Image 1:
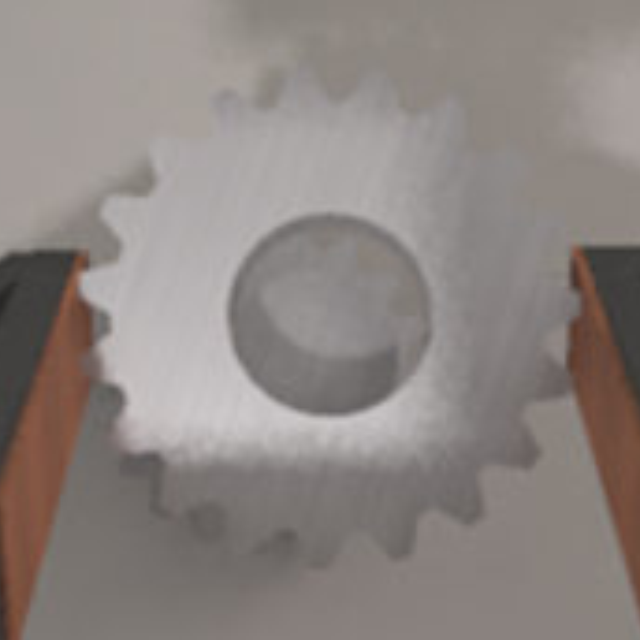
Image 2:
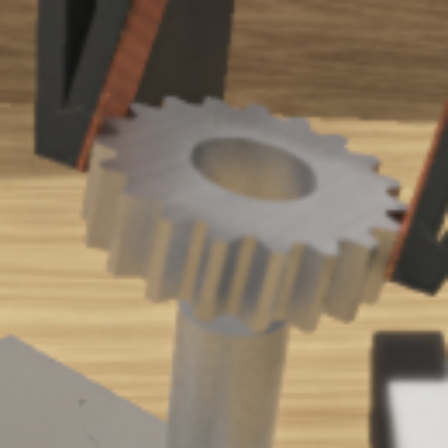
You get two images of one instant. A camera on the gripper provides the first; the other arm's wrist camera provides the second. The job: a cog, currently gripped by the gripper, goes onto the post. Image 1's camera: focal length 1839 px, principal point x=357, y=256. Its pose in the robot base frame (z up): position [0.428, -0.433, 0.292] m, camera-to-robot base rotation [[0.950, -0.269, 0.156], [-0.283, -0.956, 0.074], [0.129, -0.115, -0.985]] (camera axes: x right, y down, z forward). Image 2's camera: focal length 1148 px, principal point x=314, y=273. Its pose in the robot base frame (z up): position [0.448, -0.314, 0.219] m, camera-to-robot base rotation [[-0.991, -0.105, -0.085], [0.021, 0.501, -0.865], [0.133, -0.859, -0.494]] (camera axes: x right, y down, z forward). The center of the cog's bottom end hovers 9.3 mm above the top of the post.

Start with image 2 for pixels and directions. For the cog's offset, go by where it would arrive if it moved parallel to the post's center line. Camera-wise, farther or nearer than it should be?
Nearer
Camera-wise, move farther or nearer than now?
Farther
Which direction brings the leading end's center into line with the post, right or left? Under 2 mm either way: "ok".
ok
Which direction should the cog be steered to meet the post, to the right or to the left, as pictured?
It should be steered to the right.
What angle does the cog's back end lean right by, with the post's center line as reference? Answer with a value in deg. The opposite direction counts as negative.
7
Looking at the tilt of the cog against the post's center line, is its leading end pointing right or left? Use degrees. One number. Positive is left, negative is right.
7
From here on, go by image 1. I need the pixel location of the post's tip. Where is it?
x=312, y=356
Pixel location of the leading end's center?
x=330, y=324
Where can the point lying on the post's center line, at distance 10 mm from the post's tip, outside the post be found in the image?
x=327, y=348
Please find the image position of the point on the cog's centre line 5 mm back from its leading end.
x=329, y=319
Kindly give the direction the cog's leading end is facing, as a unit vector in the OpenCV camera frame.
[-0.01, 0.10, 0.99]
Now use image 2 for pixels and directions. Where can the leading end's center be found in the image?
x=236, y=241
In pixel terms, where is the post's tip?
x=235, y=304
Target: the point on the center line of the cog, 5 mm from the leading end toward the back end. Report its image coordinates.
x=245, y=203
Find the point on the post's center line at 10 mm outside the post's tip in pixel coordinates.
x=244, y=229
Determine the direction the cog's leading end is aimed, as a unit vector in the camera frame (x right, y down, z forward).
[-0.25, 0.83, 0.50]
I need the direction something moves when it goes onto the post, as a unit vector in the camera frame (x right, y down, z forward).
[-0.13, 0.86, 0.49]
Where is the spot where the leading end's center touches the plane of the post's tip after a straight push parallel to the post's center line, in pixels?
x=228, y=310
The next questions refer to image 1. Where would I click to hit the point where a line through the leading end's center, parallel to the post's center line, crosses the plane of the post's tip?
x=316, y=333
